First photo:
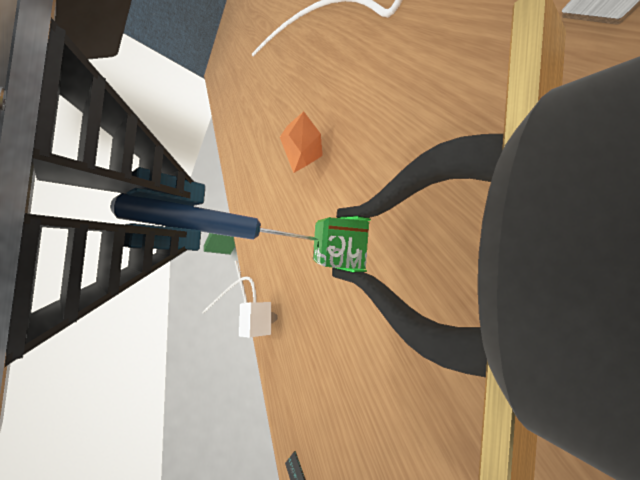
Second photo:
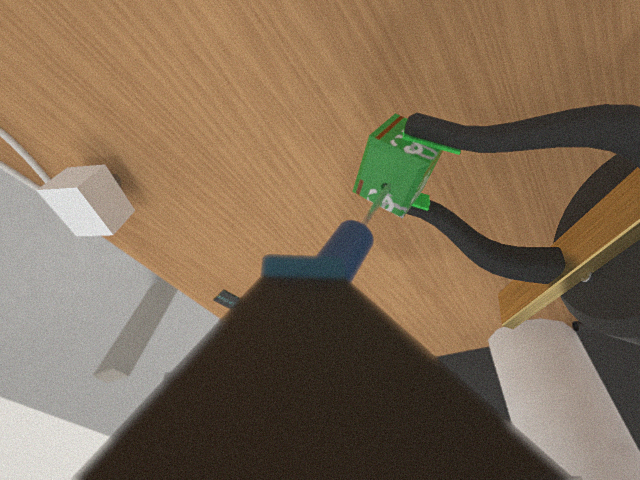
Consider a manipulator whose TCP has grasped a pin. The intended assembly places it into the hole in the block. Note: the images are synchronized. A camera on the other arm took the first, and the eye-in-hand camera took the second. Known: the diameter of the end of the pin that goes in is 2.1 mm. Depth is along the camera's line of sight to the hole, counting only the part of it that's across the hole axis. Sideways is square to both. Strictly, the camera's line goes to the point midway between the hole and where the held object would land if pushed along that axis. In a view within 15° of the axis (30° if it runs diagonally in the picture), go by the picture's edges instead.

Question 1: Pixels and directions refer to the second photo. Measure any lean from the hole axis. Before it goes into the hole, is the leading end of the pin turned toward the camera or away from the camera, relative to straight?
away
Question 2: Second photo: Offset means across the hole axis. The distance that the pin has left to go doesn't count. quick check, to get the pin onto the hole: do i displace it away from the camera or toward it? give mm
away from the camera, 3 mm
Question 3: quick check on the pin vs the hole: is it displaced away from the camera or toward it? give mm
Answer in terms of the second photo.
toward the camera, 3 mm
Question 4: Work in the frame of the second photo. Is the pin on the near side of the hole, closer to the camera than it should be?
Yes
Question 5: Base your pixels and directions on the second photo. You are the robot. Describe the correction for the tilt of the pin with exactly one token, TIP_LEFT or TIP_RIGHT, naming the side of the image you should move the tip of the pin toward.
TIP_RIGHT
